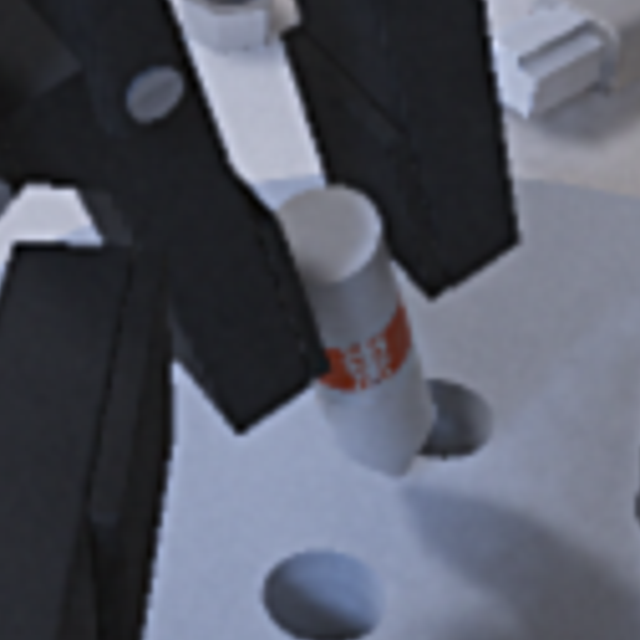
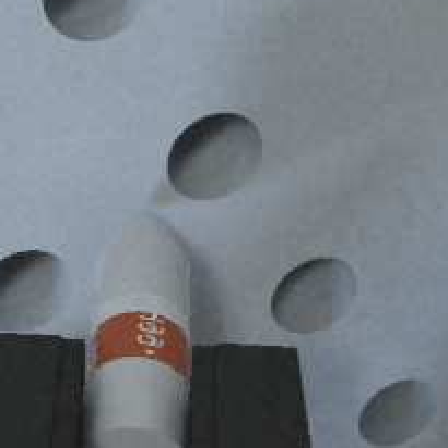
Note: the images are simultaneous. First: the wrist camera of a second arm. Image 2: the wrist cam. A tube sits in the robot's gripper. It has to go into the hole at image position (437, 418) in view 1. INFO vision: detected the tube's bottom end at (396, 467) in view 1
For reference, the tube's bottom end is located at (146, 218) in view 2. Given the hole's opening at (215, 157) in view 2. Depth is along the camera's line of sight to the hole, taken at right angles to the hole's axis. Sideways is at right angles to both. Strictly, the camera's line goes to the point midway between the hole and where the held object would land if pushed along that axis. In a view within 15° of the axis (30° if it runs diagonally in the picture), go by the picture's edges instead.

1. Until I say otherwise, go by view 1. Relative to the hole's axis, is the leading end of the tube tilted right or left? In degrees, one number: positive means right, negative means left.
13

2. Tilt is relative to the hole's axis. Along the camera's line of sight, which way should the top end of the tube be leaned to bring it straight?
Away from the camera

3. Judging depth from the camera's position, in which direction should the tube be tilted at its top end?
Away from the camera's position

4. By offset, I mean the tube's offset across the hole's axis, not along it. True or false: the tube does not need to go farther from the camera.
False

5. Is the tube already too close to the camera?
Yes

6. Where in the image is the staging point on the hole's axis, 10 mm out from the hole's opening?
(446, 348)

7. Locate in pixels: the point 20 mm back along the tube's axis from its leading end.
(362, 362)

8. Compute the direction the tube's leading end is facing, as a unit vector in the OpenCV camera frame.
[0.22, 0.62, 0.76]

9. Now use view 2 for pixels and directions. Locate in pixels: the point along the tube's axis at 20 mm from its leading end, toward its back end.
(140, 326)

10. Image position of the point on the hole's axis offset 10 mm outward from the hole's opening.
(245, 199)

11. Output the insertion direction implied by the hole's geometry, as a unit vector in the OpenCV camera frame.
[-0.26, -0.54, 0.80]

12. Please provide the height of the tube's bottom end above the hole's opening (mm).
2.2

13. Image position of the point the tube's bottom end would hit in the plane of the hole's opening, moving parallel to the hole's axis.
(140, 209)

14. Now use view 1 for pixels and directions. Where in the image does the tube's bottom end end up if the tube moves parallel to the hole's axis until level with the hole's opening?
(394, 483)
